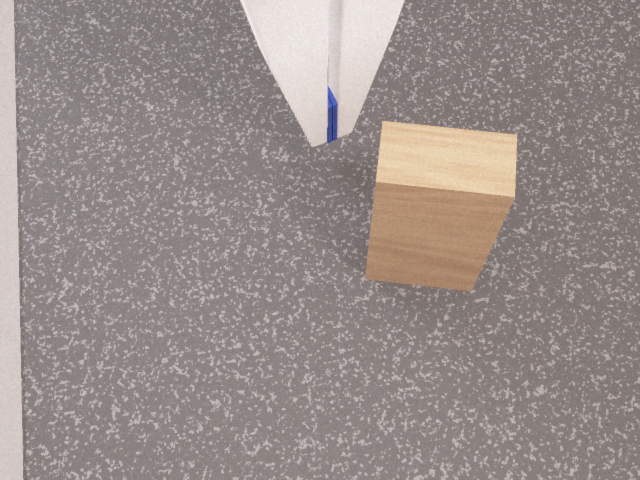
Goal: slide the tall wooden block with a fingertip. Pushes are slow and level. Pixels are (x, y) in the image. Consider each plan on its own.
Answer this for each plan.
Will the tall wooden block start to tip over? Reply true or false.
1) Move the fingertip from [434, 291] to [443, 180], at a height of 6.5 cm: true
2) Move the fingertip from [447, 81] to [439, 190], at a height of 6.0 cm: true
